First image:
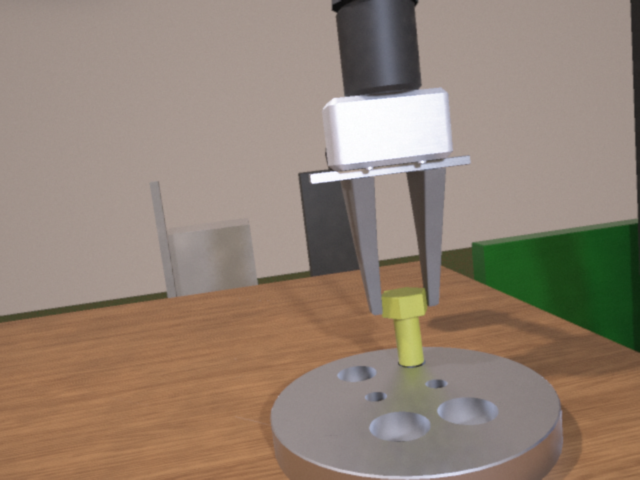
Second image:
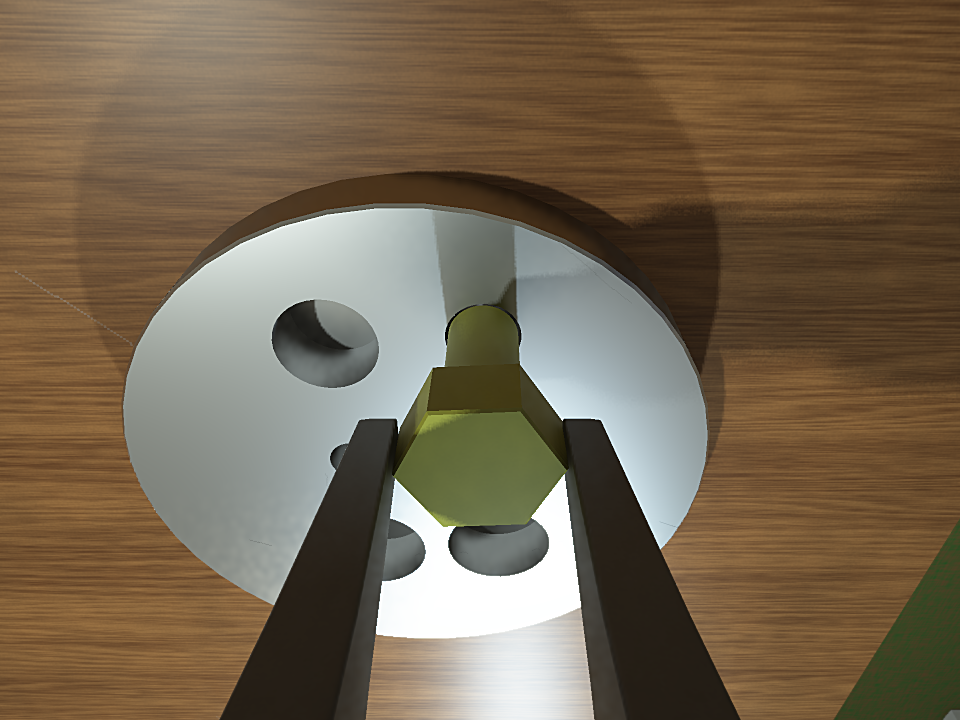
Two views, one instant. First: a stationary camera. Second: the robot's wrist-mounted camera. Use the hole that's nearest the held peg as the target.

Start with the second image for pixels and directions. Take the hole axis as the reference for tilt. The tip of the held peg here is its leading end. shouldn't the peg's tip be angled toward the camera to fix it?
yes
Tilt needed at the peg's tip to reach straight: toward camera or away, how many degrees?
Toward, 2.4°
